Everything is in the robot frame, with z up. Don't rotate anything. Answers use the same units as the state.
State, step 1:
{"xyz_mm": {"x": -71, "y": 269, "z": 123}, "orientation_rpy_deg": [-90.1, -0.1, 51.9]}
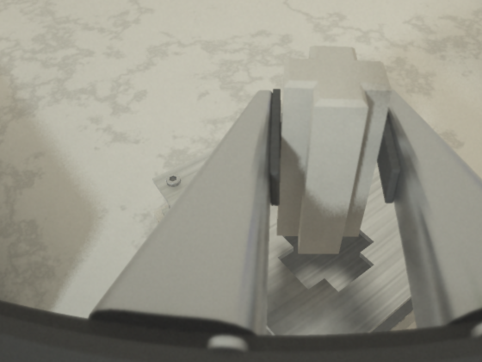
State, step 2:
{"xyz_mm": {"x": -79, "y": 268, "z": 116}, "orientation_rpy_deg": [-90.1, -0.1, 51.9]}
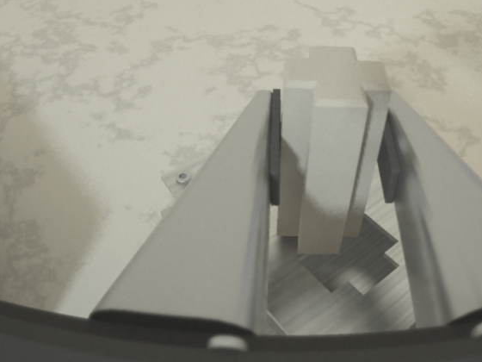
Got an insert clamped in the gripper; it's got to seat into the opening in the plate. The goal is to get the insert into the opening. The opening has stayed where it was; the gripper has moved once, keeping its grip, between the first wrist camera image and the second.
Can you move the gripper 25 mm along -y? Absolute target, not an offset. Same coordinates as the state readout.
{"x": -79, "y": 243, "z": 116}
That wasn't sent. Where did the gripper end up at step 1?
{"x": -71, "y": 269, "z": 123}
